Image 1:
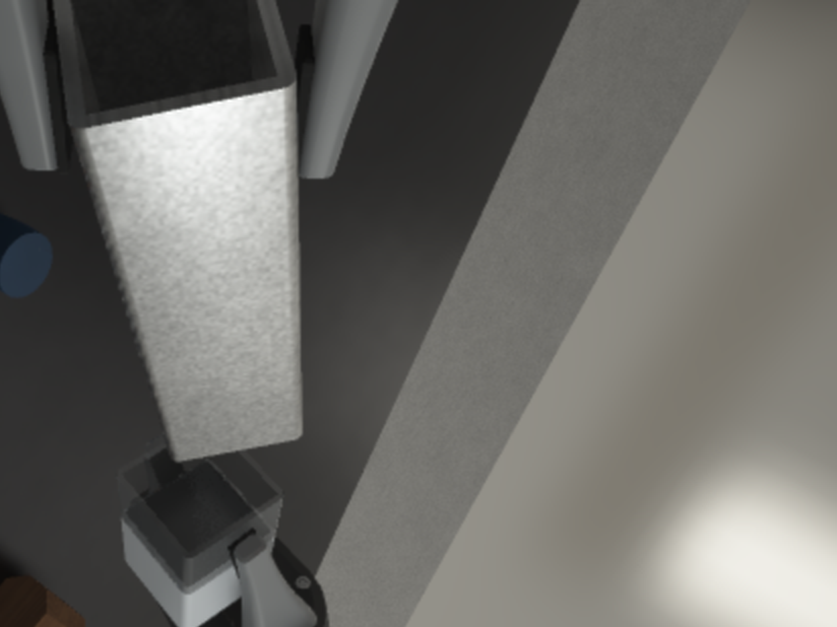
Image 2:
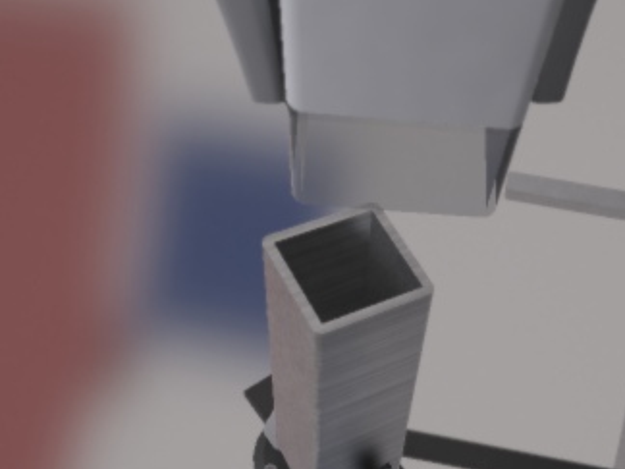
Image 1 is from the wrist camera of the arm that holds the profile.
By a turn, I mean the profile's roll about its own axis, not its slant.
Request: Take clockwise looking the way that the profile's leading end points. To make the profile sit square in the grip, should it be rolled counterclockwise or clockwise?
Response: clockwise

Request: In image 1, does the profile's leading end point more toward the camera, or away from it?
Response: away
